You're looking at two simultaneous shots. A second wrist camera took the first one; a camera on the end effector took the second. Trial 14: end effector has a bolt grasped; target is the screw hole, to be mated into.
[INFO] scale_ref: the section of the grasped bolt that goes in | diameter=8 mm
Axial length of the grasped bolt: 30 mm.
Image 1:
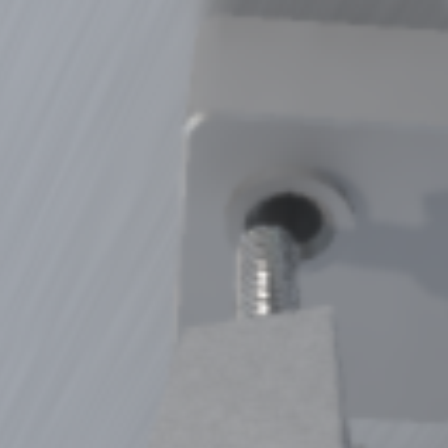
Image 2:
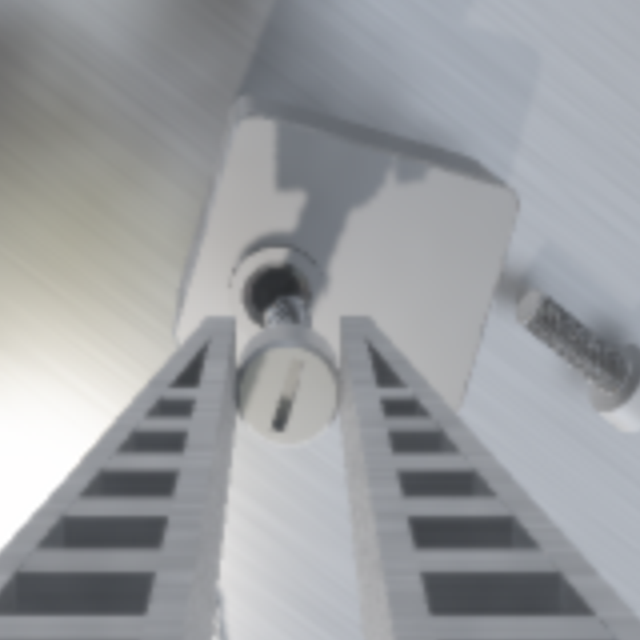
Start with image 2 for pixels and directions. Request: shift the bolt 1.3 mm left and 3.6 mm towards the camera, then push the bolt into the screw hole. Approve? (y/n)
No. Swing the bolt's back end 4° right, pivoting on its tip. Then make that move, and push it straight in.
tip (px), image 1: (267, 249)
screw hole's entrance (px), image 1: (289, 227)
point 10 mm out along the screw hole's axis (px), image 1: (291, 283)
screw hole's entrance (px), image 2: (276, 295)
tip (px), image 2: (288, 317)
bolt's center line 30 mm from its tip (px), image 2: (288, 394)
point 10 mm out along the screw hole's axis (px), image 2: (279, 316)
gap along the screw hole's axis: 1.2 mm
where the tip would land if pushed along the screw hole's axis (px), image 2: (287, 314)
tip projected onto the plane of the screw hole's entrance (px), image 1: (268, 242)
